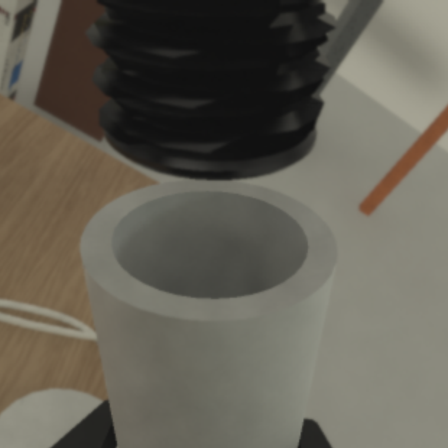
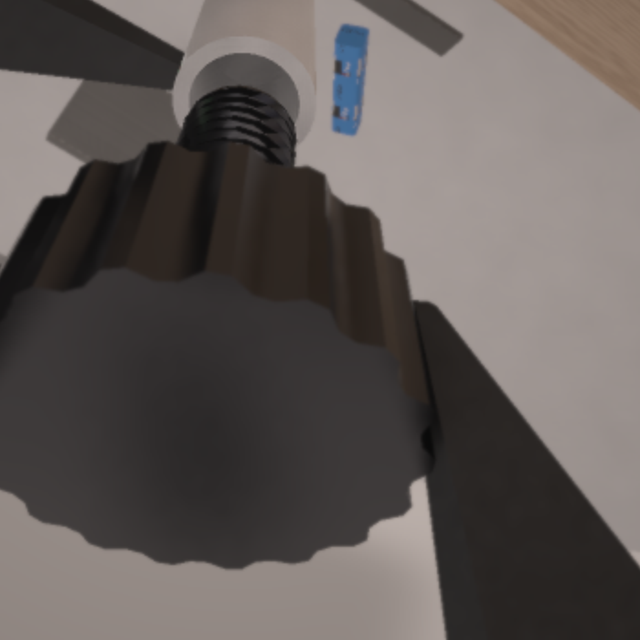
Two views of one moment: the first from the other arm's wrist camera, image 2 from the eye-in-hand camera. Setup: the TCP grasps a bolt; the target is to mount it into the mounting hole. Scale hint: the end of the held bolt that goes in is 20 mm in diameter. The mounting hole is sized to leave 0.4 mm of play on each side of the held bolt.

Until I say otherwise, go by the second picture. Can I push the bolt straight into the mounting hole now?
Yes. It's lined up and straight, so push it straight in.
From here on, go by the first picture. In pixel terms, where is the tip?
(211, 134)
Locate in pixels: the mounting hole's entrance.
(211, 237)
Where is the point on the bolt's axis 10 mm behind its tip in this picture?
(212, 7)
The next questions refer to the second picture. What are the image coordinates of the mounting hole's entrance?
(243, 104)
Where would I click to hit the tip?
(239, 134)
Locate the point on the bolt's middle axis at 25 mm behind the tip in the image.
(224, 222)
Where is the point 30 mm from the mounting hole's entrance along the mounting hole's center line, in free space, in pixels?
(228, 199)
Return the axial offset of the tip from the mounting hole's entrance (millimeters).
10.9
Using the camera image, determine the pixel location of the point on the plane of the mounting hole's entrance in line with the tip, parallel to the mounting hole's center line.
(244, 104)
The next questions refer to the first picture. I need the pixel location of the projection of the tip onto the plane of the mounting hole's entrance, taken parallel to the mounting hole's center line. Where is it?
(210, 237)
